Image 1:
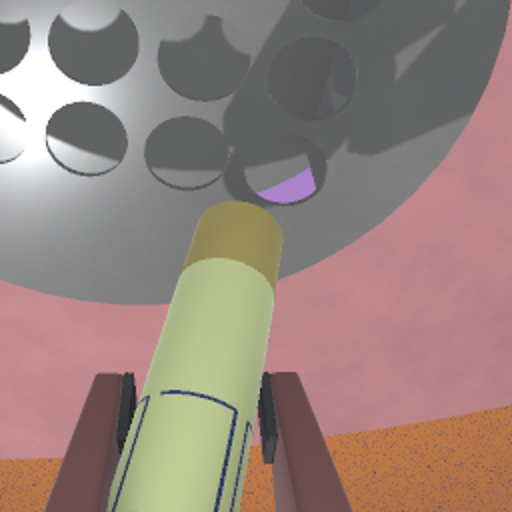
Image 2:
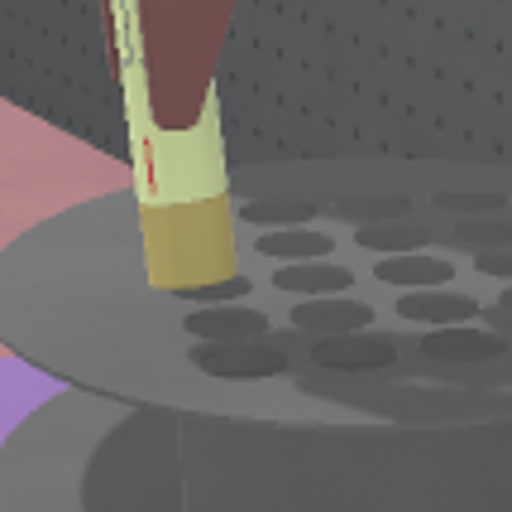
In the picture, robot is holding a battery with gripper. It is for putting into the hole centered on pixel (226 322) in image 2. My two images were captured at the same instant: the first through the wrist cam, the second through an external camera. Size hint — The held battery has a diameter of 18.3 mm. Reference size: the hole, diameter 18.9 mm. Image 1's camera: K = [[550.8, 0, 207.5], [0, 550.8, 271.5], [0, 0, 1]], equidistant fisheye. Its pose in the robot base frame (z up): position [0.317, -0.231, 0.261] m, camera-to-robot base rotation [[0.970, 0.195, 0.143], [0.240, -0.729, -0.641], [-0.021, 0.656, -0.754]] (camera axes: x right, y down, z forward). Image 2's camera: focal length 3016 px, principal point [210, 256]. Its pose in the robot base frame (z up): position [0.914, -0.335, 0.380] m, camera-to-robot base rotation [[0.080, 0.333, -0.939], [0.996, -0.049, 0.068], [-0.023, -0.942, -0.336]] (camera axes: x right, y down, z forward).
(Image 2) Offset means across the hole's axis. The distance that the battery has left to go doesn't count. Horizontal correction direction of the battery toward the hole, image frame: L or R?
R

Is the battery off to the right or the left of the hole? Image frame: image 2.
It's off to the left.

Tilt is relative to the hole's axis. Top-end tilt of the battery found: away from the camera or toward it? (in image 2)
The top end is tilted 8.6° away from the camera.

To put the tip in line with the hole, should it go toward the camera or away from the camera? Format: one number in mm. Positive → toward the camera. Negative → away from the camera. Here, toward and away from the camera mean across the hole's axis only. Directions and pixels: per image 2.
-14

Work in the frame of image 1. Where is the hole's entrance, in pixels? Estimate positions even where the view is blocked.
[186, 154]

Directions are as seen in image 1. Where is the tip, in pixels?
[239, 235]

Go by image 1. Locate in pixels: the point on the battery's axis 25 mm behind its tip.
[218, 324]

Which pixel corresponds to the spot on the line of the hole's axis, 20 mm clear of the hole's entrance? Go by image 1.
[181, 205]

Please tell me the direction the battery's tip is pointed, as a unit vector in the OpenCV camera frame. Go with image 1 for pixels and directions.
[0.19, -0.68, 0.71]

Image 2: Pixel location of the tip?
[193, 279]

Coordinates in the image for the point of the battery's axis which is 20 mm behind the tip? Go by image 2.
[181, 182]

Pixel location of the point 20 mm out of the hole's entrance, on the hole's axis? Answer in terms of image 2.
[224, 231]

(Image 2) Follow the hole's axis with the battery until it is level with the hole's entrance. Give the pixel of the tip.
[195, 348]

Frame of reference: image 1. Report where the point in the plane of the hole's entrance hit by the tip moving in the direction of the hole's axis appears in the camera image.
[237, 196]
